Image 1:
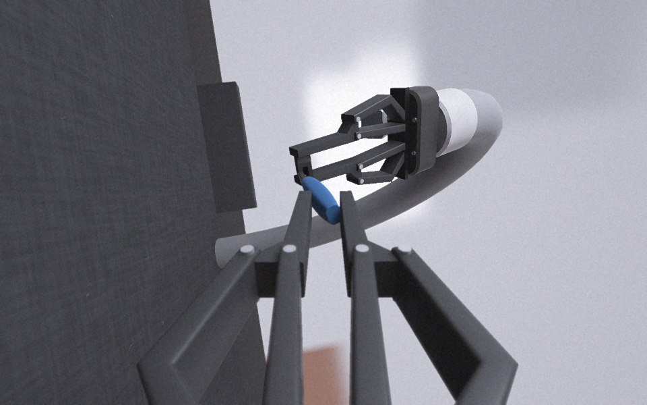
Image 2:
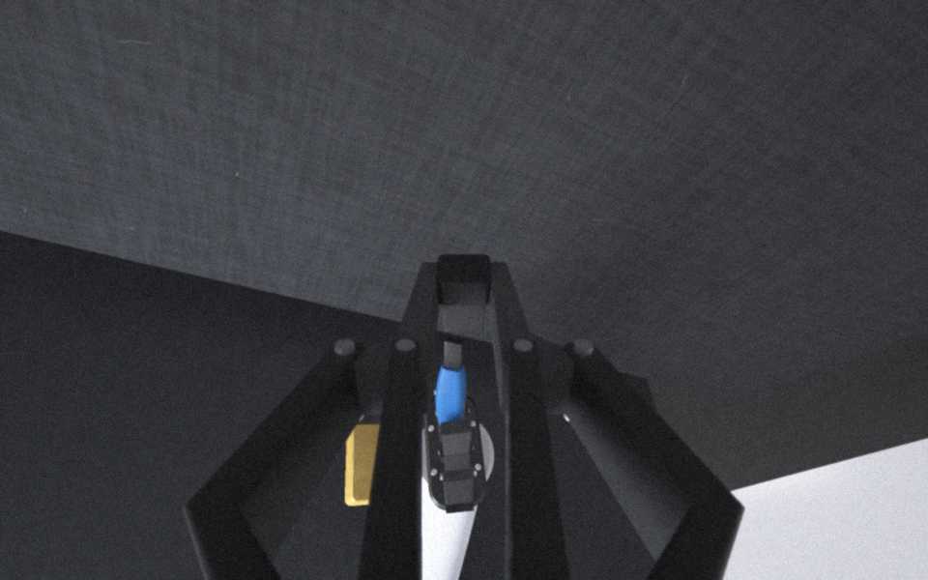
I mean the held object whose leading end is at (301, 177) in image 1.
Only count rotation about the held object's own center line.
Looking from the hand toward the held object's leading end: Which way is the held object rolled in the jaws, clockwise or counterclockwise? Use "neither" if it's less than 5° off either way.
Counterclockwise

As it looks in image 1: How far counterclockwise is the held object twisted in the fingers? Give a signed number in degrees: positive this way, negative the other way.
19
